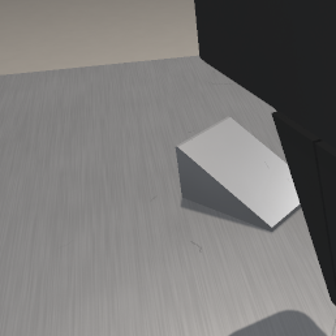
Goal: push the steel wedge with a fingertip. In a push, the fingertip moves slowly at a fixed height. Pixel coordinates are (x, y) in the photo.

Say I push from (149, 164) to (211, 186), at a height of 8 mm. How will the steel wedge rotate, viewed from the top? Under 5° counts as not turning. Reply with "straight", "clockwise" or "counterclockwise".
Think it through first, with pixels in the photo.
In the photo, it goes mostly right.
The center of mass is at (236, 174). Projected to the push's height, it's at (237, 179).
The push's line passes below the center of mass.
Pushing right, below the center of mass, turns it counterclockwise.
Answer: counterclockwise
